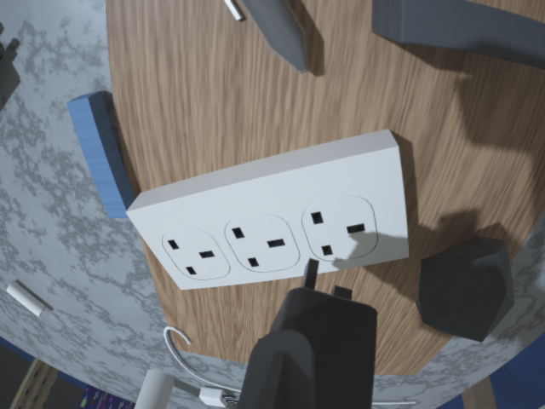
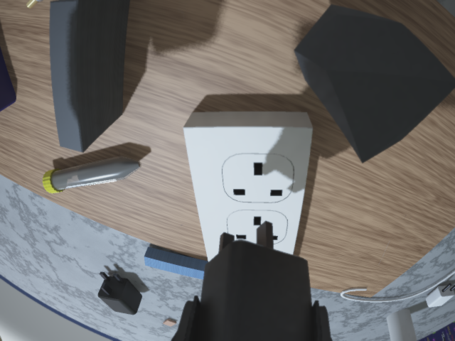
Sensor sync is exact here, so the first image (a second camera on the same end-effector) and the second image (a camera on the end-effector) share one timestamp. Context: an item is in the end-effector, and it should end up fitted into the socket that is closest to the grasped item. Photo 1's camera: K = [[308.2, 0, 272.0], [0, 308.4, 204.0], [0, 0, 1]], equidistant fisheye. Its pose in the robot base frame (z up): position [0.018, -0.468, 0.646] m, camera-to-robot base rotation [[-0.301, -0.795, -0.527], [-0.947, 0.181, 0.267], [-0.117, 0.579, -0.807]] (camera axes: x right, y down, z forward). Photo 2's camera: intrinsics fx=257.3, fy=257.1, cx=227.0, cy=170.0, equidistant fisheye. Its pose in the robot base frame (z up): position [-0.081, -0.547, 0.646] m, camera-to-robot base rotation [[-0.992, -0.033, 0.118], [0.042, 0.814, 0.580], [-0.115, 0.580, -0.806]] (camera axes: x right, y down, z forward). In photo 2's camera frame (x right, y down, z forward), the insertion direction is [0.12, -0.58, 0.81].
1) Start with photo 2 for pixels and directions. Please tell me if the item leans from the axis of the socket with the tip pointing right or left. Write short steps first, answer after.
Tip at (255, 232)
50 mm back along its center line: (254, 333)
If it were straight, that would be at (249, 328)
The difference has a component of 5.3 px right
At about 2.58 px/mm, that's 5.3 / 2.58 = 2.1 mm
Its back end leans asin(2.1 / 50) = 2° that way, so its tip points left
Answer: left
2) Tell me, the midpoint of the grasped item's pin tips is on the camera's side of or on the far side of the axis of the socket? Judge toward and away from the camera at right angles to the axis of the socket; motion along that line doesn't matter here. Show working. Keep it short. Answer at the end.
Photo 2: tip at (255, 232), socket at (257, 179)
Photo 1: tip at (325, 284), socket at (341, 231)
Let g be the gap along the axis, d the offset away from photo 2's camera, and s the offset to the right in photo 2
s ≈ 0.1 mm
In photo 2 it looks 26.1 mm out along the axis: 0.61 g + 0.79 d = 26.1
In photo 1 it looks -8.1 mm across the axis (right is positive): -0.99 d + 0.11 s = -8.1
Solving: g = 32.2 mm, d = 8.2 mm
Answer: far side
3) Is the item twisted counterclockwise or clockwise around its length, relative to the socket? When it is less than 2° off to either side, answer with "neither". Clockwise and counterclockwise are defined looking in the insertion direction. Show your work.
Across its tip, its midline runs from (230, 223) to (278, 240)
Matched to the socket, that would run from (227, 232) to (284, 232)
So it's rolled about 32° clockwise
Answer: clockwise
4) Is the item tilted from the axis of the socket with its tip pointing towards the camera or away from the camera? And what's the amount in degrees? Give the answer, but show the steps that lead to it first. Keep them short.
If it were straight, the item would be seen about 49° from end-on
It's seen about 57° from end-on
Its back end leans 57 - 49 = 8° away from the camera, so its tip points towards the camera
Answer: 8° towards
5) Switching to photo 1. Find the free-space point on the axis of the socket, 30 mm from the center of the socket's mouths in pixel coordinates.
(344, 277)
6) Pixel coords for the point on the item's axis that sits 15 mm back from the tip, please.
(321, 314)
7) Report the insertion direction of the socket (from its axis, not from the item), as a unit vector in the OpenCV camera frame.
[0.12, -0.58, 0.81]
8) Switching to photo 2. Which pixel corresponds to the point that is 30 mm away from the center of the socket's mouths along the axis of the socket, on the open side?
(256, 217)
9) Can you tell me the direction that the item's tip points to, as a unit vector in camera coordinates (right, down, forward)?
[0.07, -0.68, 0.73]
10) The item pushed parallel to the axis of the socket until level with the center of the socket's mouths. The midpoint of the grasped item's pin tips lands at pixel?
(257, 190)
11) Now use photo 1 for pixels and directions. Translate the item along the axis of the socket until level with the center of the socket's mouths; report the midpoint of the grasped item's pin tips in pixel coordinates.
(325, 234)
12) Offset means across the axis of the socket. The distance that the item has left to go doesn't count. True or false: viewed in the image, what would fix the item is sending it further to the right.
True
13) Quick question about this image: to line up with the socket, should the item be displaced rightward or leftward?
It should be displaced rightward.
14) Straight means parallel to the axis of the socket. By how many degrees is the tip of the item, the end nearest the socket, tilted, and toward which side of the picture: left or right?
7° to the right
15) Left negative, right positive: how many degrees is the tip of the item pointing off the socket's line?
7°
